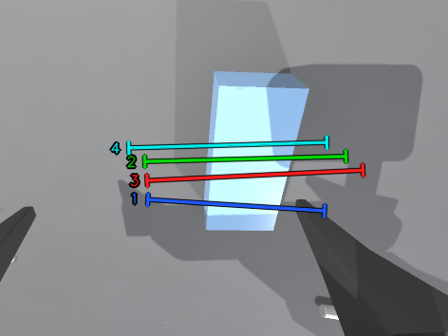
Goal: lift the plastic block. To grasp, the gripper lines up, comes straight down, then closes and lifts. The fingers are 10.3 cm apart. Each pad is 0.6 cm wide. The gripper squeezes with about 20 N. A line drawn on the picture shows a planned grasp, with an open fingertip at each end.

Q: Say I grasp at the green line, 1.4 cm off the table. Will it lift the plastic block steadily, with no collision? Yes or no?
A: Yes
